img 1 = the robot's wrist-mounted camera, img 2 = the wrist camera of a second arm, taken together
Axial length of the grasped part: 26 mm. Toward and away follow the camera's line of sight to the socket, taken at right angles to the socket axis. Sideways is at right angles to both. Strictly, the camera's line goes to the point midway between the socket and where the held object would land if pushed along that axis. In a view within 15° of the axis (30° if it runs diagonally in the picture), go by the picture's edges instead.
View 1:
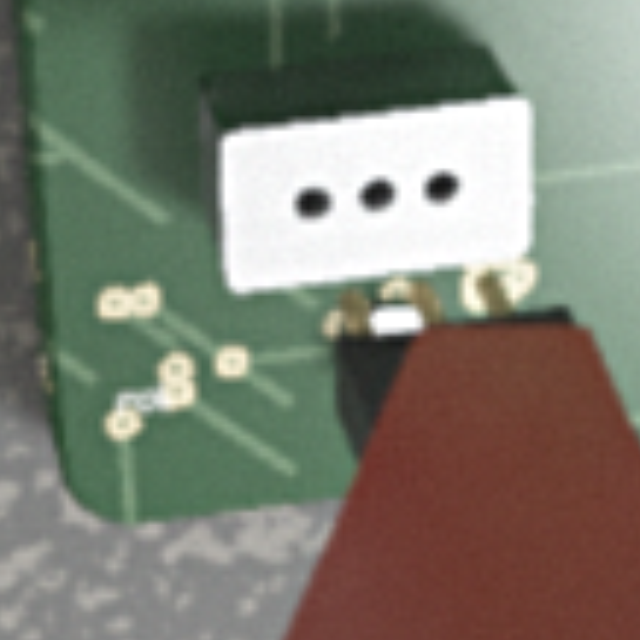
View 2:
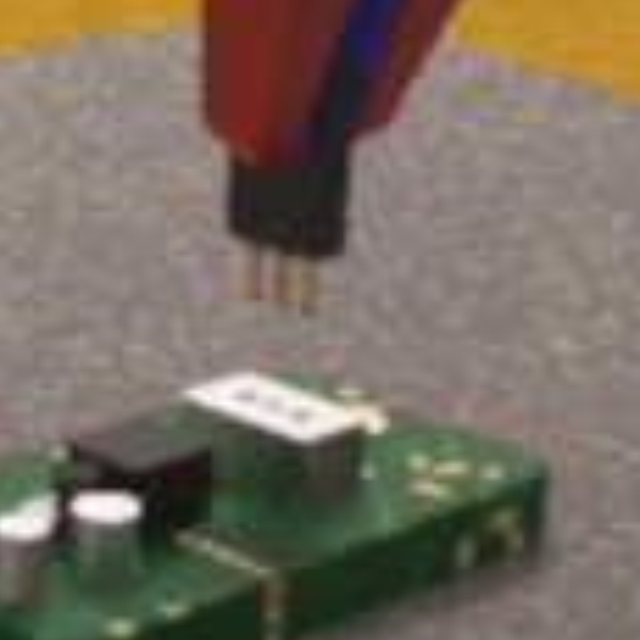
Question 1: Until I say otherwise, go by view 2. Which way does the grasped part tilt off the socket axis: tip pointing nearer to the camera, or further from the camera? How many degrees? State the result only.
nearer, 1°
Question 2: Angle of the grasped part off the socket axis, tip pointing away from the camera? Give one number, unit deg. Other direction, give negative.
-1
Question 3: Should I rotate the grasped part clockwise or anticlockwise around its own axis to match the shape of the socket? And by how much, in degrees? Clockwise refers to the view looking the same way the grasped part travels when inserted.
0°
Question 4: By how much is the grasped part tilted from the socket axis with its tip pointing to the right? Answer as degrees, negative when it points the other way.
0
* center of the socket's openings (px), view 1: (377,196)
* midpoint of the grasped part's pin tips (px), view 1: (419,291)
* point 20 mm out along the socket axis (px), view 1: (471,394)
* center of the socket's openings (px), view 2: (274,406)
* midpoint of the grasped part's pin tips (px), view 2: (281,307)
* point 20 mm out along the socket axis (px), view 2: (285,211)
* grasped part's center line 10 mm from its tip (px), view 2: (286,208)
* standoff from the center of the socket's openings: 10 mm
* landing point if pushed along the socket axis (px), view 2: (275,406)
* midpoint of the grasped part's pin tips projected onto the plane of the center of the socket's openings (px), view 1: (373,195)
